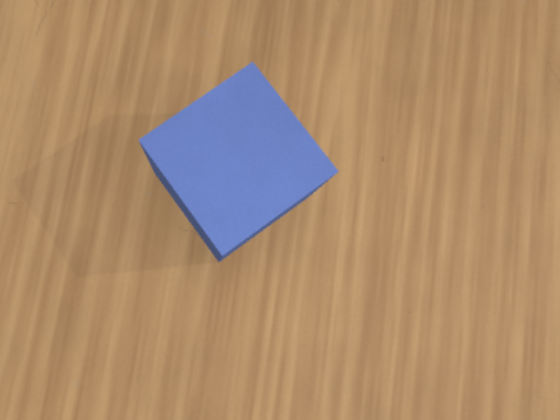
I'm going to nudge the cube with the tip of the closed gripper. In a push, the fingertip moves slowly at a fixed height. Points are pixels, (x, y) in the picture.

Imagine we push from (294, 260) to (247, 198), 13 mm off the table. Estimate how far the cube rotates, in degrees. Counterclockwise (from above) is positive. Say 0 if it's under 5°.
0
